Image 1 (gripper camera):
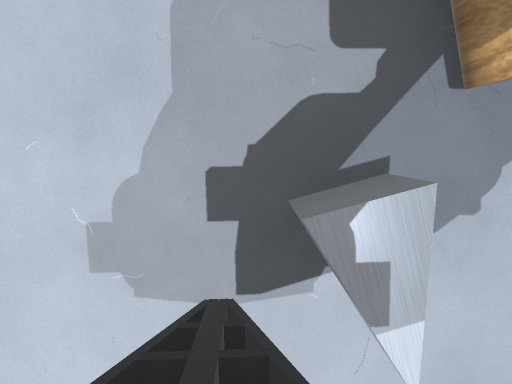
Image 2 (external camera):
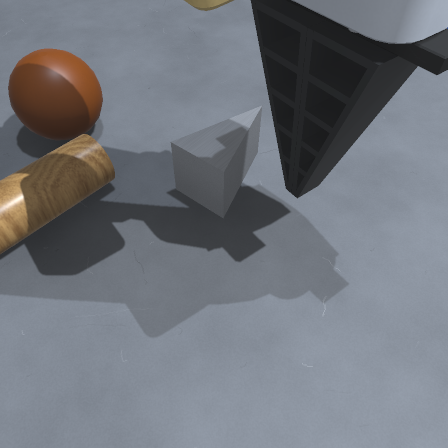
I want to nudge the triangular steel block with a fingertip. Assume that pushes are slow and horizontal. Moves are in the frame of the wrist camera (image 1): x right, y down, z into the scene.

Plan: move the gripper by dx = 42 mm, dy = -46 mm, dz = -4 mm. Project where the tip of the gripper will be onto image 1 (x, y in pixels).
(360, 173)

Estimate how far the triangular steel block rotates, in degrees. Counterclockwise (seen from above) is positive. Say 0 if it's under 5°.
-53
